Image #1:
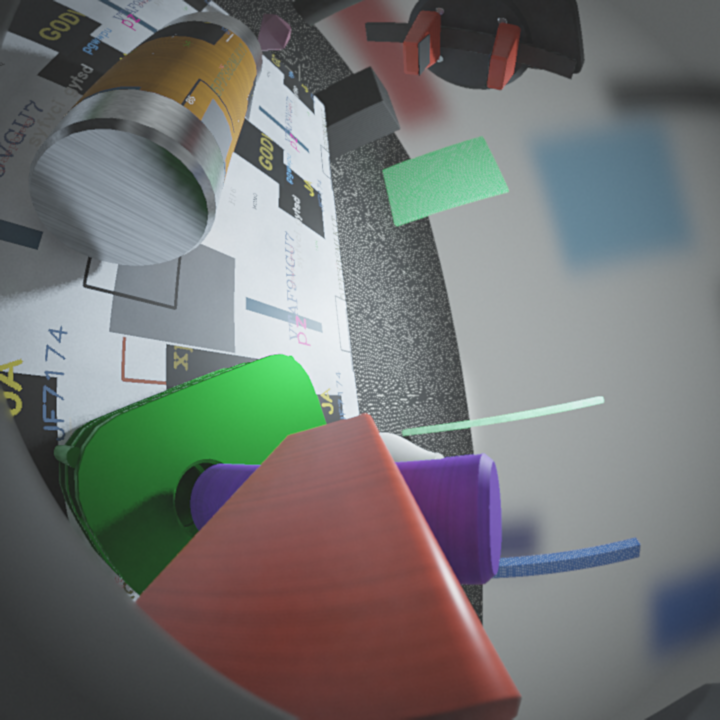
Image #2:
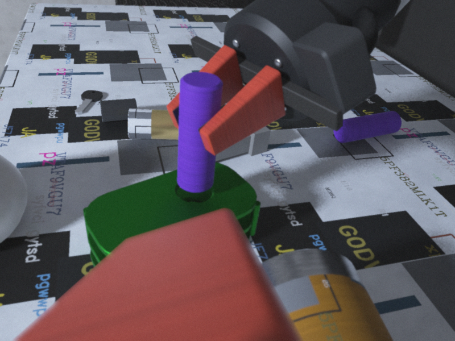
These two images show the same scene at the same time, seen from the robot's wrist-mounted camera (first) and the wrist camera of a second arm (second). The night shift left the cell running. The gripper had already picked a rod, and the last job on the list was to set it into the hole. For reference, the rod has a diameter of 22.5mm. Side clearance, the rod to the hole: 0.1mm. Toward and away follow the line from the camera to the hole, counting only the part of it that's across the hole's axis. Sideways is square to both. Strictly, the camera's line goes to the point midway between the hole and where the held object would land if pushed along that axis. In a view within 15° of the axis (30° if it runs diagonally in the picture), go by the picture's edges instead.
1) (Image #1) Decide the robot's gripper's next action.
It's lined up and straight, so slide it straight in.
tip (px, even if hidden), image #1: (221, 503)
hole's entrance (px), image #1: (210, 501)
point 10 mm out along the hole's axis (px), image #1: (231, 505)
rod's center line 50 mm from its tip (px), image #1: (391, 521)
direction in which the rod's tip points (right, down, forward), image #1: [-0.87, 0.19, 0.45]
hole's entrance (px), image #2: (194, 189)
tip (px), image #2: (195, 182)
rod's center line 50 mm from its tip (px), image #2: (199, 111)
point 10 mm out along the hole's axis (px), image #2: (195, 177)
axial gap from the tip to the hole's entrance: 6 mm
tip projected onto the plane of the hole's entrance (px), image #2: (194, 189)
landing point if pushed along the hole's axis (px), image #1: (210, 501)
